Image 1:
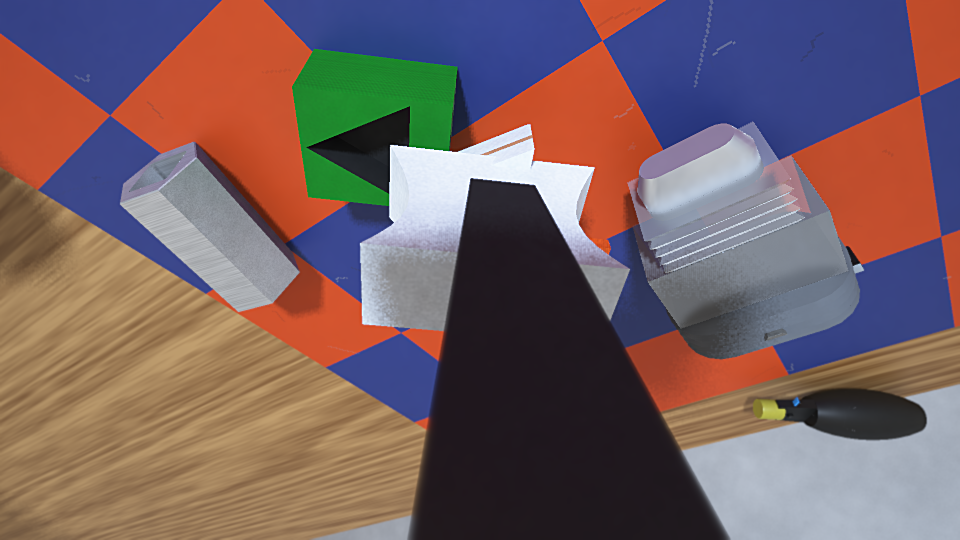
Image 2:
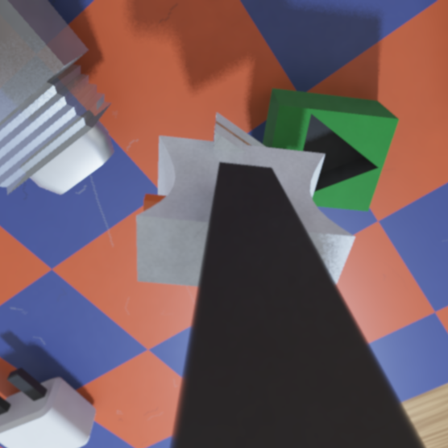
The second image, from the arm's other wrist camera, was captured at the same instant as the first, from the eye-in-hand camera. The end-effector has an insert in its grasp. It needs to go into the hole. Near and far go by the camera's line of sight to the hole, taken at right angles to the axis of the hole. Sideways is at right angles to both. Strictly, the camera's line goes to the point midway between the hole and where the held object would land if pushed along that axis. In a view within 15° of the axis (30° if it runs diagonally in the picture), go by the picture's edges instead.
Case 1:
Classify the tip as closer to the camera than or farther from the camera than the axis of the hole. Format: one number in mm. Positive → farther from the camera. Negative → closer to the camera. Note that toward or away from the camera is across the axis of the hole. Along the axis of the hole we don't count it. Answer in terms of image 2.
-12.1
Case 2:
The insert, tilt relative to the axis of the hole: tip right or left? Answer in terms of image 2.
right
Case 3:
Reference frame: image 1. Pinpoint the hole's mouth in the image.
[374, 155]
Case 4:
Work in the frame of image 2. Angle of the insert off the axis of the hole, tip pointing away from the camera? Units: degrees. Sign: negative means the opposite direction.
-6
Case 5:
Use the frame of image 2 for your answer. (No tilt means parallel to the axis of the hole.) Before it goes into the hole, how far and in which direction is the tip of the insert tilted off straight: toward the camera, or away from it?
6° toward the camera
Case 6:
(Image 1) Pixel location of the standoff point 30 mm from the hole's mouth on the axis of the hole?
[349, 242]
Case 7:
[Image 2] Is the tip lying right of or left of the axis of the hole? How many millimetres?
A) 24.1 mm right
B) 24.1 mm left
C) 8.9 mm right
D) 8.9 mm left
B
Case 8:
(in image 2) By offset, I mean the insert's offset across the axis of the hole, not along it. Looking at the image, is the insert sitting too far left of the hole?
Yes
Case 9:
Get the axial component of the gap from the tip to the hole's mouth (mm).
1.7 mm
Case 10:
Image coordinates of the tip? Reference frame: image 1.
[487, 170]
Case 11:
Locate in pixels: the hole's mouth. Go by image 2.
[327, 162]
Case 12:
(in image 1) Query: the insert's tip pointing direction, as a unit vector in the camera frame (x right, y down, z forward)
[0.00, -0.62, 0.78]
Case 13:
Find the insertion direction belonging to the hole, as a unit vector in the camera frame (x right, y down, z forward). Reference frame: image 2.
[-0.02, -0.53, 0.85]
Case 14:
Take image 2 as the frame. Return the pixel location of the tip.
[237, 156]
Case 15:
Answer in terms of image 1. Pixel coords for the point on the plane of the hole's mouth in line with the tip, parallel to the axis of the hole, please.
[488, 166]
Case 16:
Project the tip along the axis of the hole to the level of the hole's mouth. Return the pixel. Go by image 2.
[237, 154]
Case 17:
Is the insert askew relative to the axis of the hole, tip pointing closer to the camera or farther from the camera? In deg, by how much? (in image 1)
farther, 7°
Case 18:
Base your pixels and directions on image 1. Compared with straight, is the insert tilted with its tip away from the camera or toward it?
It's tilted with its tip away from the camera.
